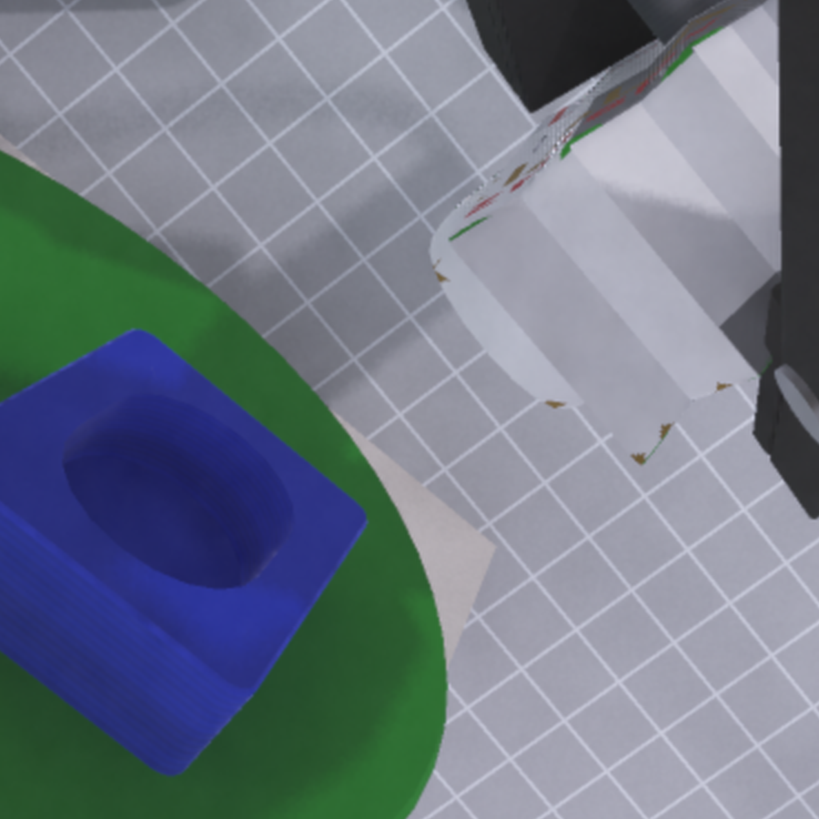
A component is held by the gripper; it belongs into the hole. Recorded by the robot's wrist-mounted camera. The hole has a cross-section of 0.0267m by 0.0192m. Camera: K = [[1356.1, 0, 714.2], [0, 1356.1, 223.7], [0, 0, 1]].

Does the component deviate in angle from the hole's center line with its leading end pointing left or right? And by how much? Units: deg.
10° left
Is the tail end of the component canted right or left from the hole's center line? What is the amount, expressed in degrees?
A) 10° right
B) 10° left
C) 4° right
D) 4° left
A
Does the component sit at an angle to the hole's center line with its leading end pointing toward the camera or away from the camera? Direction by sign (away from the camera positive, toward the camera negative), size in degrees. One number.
1
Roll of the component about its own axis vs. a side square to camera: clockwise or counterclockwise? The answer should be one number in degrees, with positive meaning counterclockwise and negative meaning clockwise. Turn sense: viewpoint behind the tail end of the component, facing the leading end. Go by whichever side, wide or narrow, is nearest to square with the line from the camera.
7
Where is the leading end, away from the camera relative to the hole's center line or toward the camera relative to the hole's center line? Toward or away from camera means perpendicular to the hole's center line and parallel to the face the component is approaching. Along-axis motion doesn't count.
toward
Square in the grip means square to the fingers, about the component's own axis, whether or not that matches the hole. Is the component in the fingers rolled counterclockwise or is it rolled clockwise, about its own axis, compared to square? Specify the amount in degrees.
27° counterclockwise
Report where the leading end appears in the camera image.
(509, 309)
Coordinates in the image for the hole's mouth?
(187, 485)
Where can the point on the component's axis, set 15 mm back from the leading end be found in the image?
(649, 198)
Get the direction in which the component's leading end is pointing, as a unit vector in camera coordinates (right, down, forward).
[-0.78, 0.61, 0.11]
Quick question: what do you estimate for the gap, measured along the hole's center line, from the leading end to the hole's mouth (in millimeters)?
30.4
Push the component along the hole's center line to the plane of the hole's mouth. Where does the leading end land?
(278, 567)
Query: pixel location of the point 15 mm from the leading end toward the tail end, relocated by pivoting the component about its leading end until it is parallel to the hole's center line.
(628, 175)
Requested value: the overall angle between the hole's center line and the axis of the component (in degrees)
10
